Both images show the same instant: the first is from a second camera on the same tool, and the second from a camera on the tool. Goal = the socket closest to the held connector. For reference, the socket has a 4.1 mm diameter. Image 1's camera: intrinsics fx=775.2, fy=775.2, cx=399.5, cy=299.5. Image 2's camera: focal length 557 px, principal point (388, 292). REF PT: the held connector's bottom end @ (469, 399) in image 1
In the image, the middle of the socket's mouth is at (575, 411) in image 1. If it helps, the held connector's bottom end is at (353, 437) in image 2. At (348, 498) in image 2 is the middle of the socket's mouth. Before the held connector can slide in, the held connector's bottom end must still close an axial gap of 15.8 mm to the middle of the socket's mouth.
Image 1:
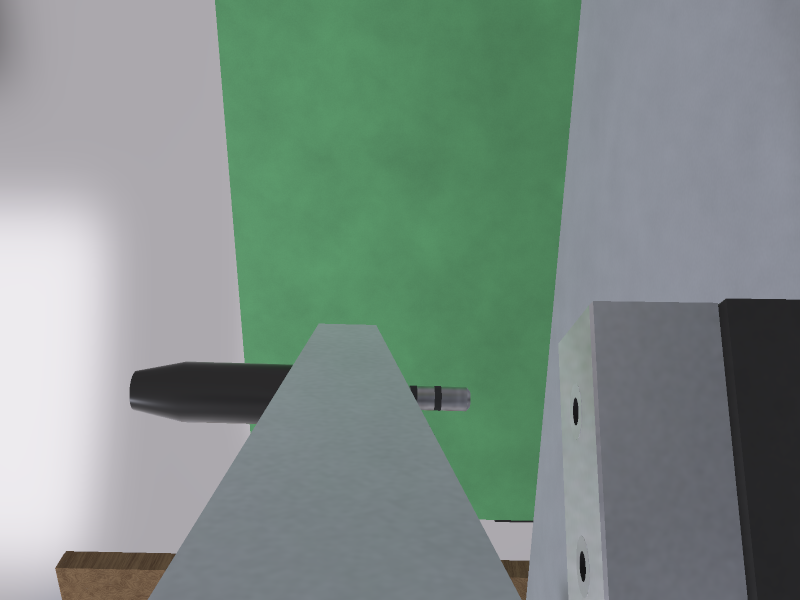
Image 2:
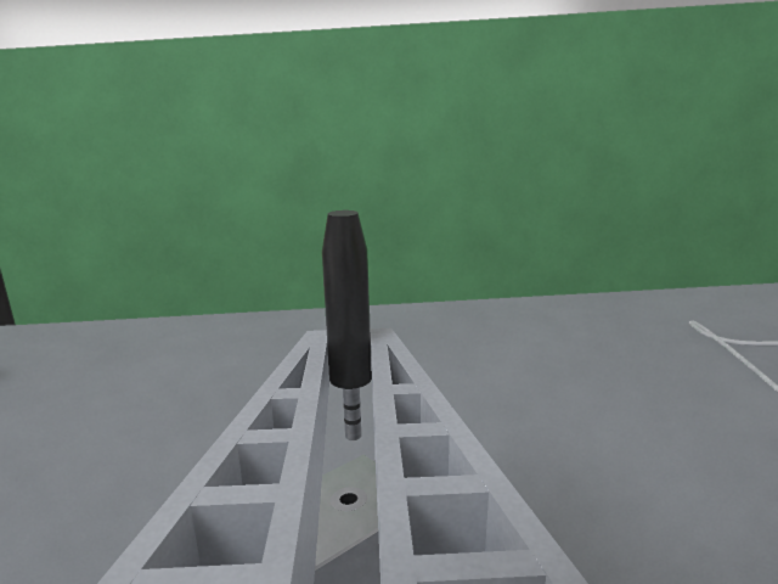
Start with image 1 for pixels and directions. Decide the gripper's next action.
Swing the held connector's tail end 3 degrees away from the viewer, pivoting on its leading end. Move the held connector 0.1 cm toward the bottom of the picture and 0.2 cm away from the viewer. Then push it straight in.
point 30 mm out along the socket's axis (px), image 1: (372, 407)
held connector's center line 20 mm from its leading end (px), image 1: (331, 395)
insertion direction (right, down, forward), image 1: [1.00, 0.01, -0.02]
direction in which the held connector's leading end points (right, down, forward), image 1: [1.00, 0.03, 0.04]
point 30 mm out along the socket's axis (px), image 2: (337, 375)
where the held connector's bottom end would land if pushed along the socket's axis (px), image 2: (358, 501)
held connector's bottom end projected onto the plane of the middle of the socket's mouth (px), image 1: (578, 401)
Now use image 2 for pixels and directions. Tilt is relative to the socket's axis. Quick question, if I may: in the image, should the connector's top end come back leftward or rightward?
It should come back 2° leftward.
